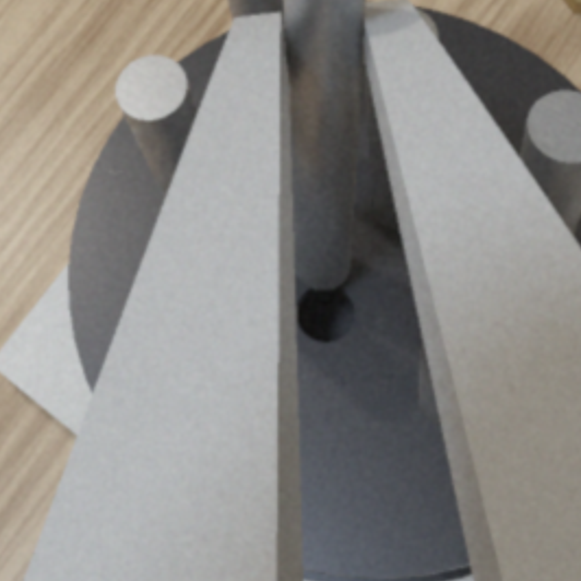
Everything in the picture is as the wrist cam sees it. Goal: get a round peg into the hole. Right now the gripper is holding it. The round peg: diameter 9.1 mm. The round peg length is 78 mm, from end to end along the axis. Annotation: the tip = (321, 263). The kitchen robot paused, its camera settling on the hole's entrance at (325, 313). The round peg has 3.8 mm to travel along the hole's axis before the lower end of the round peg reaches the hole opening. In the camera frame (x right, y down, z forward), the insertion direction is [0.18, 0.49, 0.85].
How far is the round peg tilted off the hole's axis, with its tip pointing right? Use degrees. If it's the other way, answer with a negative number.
-5
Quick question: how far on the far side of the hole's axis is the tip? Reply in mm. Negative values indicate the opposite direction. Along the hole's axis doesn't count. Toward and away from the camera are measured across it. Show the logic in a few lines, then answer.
Tip at (321, 263), hole at (325, 313)
Gap along the axis ≈ 3.8 mm
Pushed straight in, it lands at (323, 270)
Its miss has a component of 42.3 px farther from the camera
Scale that way ≈ 6.13 px/mm
Offset = 42.3 / 6.13 = 6.9 mm
Answer: 6.9
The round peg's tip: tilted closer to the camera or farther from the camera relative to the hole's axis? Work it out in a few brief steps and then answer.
If it were straight, the round peg would be seen about 19° from end-on
It's seen about 25° from end-on
Its rear end leans 25 - 19 = 6° farther from the camera, so its tip points closer to the camera
Answer: closer
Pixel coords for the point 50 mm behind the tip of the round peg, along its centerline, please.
(323, 91)
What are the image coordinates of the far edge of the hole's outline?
(319, 284)
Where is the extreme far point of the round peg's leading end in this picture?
(316, 237)
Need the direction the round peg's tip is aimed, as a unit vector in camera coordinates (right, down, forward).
[0.11, 0.59, 0.80]
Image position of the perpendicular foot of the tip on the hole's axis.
(323, 306)
